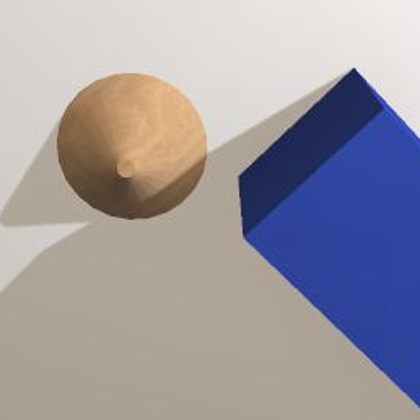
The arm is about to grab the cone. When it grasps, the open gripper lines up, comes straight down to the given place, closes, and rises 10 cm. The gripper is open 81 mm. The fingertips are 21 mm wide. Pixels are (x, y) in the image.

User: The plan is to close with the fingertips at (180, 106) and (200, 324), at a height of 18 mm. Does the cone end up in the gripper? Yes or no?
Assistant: No
